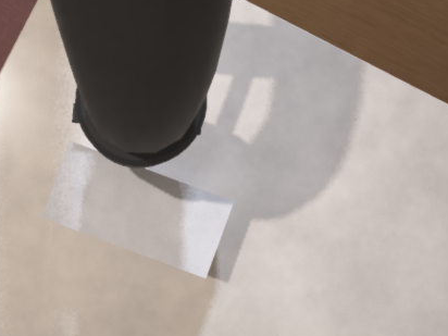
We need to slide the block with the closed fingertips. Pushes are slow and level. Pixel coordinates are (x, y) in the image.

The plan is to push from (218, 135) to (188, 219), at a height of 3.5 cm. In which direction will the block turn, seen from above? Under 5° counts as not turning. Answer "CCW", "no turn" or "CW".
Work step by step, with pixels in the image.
In the image, it goes mostly down.
The center of mass is at (136, 206).
The push's line passes right of the center of mass.
Pushing down, right of the center of mass, turns it clockwise.
Answer: CW
